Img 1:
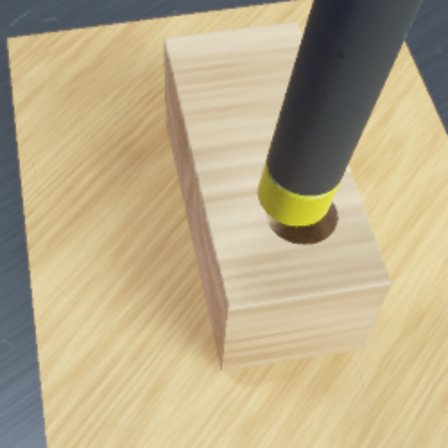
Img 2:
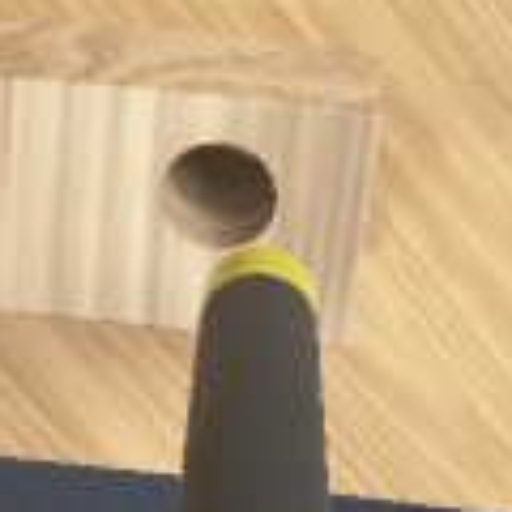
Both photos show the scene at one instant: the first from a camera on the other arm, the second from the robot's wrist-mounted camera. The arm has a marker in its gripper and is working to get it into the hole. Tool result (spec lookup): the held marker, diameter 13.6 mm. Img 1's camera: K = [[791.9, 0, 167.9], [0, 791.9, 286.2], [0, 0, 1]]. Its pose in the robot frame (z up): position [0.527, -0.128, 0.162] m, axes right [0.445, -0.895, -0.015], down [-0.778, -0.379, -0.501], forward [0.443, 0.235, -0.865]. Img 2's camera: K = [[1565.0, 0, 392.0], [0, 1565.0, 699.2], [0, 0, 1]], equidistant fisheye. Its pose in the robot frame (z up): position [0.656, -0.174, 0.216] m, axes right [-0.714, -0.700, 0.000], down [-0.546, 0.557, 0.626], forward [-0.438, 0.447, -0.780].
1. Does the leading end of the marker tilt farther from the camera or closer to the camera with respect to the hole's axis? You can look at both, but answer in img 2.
farther

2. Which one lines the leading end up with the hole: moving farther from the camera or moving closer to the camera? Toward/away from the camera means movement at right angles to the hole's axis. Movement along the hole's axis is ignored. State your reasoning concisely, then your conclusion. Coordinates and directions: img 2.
Img 2: leading end at (259, 297), hole at (218, 196)
Img 1: leading end at (292, 197), hole at (302, 214)
Let g be the gap along the axis, d the offset away from img 2's camera, and s the offset to the right in img 2
s ≈ 7.7 mm
In img 2 it looks 10.4 mm out along the axis: 0.36 g + 0.93 d - 0.05 s = 10.4
In img 1 it looks 2.7 mm out along the axis: 0.59 g - 0.26 d - 0.77 s = 2.7
Solving: g = 16.9 mm, d = 5.1 mm
So: closer

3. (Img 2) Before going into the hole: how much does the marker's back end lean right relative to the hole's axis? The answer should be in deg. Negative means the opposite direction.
3

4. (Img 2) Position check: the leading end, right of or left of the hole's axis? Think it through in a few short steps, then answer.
Leading end at (259, 297), hole at (218, 196)
Gap along the axis ≈ 16.8 mm
Pushed straight in, it lands at (268, 244)
Its miss has a component of 60.1 px right
Scale that way ≈ 7.78 px/mm
Offset = 60.1 / 7.78 = 7.7 mm
So: right
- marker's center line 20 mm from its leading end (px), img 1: (318, 128)
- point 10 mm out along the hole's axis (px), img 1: (308, 185)
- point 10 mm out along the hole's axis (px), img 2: (210, 225)
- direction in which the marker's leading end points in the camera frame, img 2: [-0.07, -0.57, 0.82]
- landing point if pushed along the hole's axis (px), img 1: (282, 247)

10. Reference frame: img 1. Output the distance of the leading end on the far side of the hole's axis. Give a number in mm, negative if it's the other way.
-8.9

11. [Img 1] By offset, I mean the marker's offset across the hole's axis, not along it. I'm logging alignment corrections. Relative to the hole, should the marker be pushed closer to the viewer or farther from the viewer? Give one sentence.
It should be pushed farther from the viewer.

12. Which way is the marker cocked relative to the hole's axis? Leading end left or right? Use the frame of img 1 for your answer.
left
